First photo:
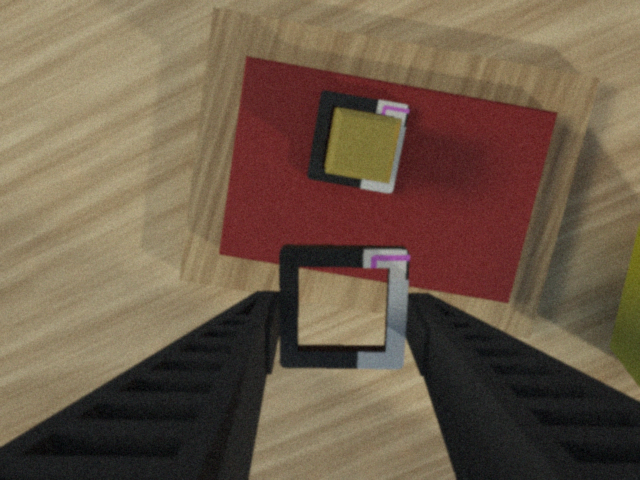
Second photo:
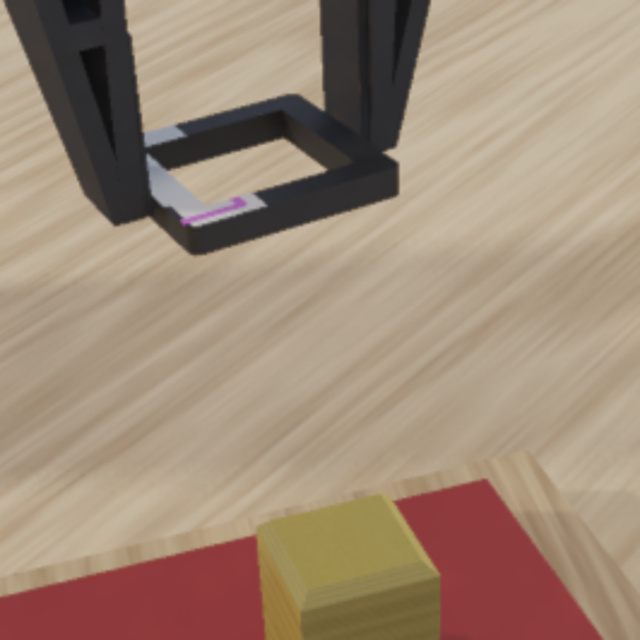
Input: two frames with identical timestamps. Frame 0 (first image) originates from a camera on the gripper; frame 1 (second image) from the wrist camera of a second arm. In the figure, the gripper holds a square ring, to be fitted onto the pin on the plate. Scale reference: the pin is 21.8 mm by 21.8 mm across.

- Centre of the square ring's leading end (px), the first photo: (342, 304)
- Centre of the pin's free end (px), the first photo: (364, 146)
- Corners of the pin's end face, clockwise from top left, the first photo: (342, 114), (395, 123), (385, 177), (332, 168)
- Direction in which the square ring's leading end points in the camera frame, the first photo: [0.00, -0.24, 0.97]
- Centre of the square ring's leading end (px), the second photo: (249, 185)
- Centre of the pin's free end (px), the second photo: (345, 540)
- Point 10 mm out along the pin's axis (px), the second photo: (343, 485)
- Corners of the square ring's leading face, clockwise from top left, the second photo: (101, 174), (297, 120), (404, 196), (192, 259)
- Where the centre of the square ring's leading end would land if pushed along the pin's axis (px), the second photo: (265, 392)
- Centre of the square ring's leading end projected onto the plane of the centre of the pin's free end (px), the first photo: (338, 269)
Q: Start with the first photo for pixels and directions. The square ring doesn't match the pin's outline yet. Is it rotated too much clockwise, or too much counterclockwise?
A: It's rotated too much counterclockwise.
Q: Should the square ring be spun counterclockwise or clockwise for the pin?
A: Clockwise
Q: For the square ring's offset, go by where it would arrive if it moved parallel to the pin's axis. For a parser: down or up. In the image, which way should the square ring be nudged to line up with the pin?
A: up
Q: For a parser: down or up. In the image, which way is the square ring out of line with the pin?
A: down
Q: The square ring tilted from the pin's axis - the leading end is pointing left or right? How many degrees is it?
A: 0°
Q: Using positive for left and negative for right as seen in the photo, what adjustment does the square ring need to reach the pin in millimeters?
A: -8.2 mm
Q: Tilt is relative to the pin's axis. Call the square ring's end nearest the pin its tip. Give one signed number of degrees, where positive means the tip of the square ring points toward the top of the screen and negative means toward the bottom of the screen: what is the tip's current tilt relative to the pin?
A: 2
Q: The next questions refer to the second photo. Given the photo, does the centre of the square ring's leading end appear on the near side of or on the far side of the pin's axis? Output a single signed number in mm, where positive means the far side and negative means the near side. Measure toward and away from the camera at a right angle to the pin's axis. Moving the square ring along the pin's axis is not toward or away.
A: 41.4
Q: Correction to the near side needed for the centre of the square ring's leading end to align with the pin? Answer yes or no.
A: Yes
